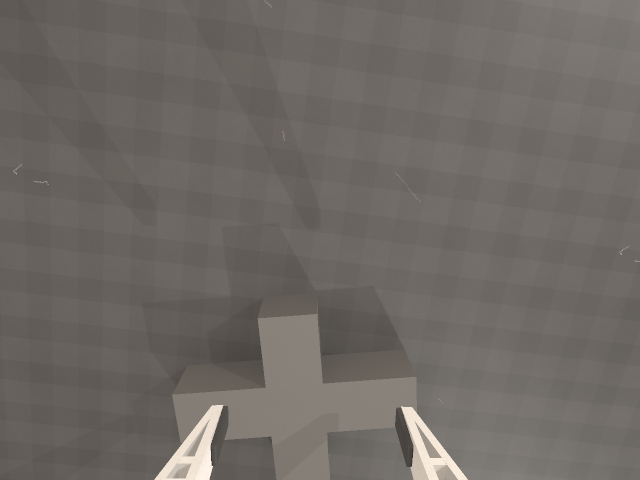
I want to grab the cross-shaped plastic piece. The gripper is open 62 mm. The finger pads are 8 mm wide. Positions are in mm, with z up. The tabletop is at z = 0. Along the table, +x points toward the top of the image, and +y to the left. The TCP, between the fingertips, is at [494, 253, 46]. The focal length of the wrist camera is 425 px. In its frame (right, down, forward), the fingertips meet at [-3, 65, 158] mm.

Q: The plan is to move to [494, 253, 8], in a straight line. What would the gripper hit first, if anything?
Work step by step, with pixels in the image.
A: Path of the gripper's tip: [312, 415] to [312, 360]
Height above the table: 46 mm to 8 mm
After 24 mm, a finger hits the cross-shaped plastic piece at [385, 388].
Answer: The cross-shaped plastic piece

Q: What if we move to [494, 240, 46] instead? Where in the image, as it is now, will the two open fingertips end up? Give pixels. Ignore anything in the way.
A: [264, 414] and [430, 415]
